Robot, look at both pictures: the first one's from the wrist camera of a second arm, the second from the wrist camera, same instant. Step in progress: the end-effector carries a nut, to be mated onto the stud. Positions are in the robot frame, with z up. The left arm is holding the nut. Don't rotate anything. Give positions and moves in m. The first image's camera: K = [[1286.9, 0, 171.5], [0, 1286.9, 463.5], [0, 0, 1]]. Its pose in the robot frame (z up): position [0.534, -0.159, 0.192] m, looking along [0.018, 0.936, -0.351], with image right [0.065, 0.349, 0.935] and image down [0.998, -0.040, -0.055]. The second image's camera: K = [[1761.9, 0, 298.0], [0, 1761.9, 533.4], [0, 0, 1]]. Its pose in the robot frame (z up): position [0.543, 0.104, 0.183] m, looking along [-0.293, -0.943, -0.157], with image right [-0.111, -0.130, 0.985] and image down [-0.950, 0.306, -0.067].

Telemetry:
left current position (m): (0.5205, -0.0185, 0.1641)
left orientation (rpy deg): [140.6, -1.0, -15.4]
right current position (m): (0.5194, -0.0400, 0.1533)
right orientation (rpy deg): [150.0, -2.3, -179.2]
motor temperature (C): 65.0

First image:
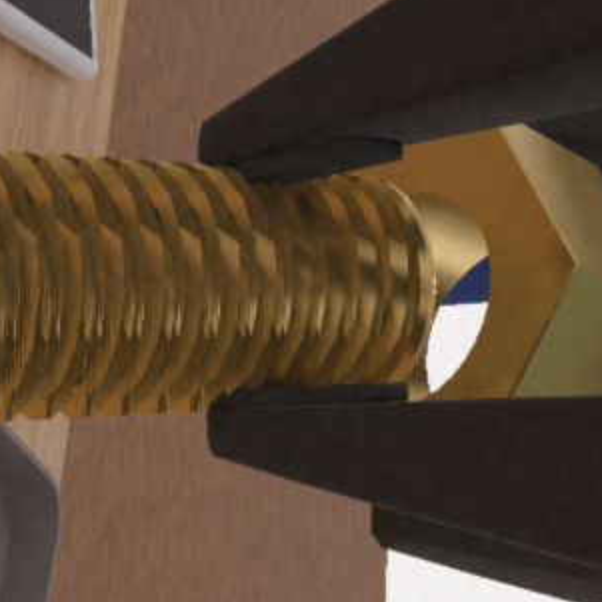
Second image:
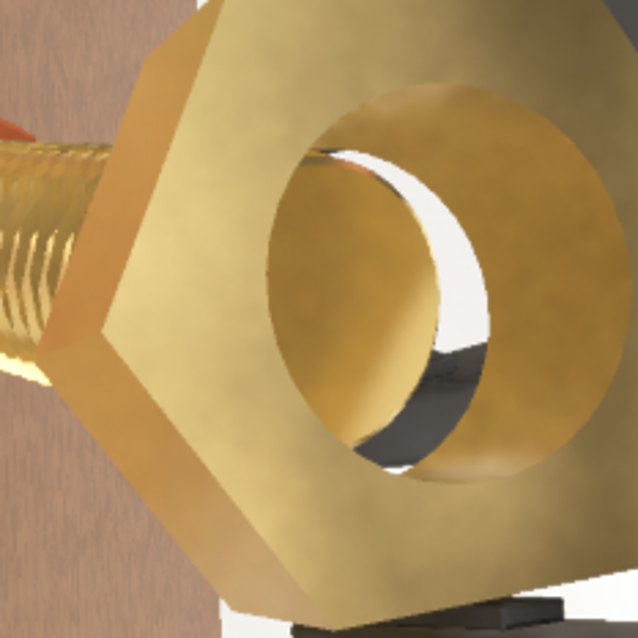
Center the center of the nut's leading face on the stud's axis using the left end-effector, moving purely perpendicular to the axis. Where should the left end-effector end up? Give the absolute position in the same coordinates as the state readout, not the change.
(0.5198, -0.0204, 0.1666)
